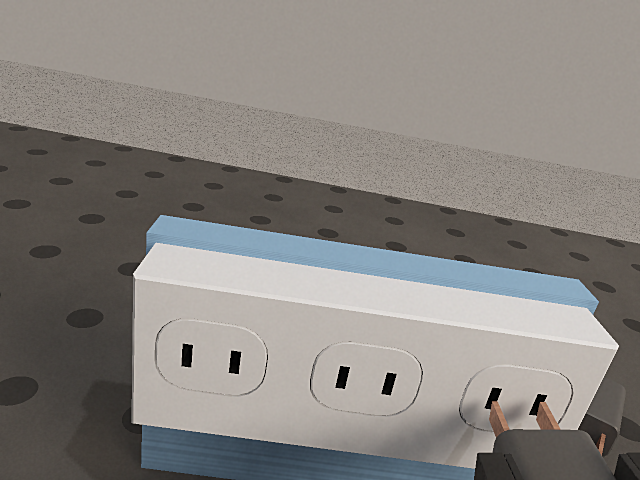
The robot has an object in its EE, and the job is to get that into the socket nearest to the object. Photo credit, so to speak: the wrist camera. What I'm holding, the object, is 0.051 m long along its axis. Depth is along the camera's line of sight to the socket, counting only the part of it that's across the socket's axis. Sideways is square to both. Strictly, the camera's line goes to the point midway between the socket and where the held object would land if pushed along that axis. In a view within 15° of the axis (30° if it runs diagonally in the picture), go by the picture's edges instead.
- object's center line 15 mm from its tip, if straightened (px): (537, 454)
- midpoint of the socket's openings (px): (515, 401)
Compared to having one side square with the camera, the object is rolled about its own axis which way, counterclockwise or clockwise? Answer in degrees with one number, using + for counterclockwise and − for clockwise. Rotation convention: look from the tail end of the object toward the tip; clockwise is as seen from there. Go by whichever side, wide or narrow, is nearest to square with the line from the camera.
-27
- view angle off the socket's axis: 46 degrees
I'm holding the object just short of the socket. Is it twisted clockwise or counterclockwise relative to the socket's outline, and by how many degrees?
Counterclockwise, 9 degrees.
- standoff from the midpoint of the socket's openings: 0.002 m
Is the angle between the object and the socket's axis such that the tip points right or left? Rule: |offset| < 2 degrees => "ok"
ok
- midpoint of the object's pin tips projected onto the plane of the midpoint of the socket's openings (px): (513, 403)
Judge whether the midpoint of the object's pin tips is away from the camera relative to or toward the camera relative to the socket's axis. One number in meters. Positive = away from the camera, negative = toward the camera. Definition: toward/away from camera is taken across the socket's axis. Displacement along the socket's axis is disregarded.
0.000
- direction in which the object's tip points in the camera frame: [0.01, -0.42, 0.91]
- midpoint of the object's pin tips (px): (516, 409)
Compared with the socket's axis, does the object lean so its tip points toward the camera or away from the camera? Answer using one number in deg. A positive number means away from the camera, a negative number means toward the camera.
0
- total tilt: 0 degrees
